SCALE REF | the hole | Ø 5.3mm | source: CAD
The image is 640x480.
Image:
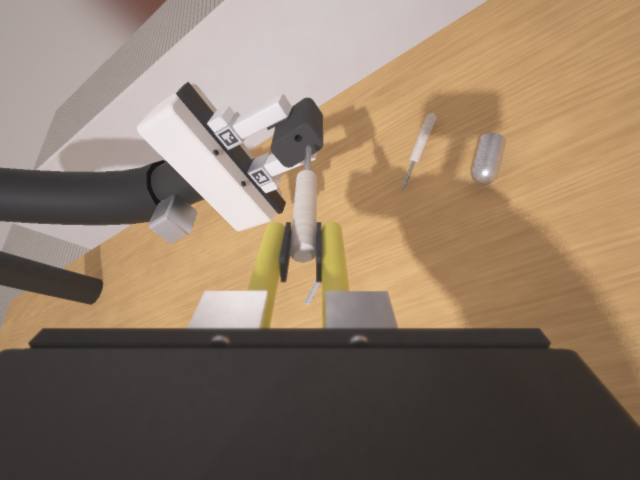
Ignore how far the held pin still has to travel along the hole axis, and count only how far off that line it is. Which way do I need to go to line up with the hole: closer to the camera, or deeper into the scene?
Deeper into the scene.
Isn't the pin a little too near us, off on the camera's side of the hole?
Yes
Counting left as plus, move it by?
7 mm
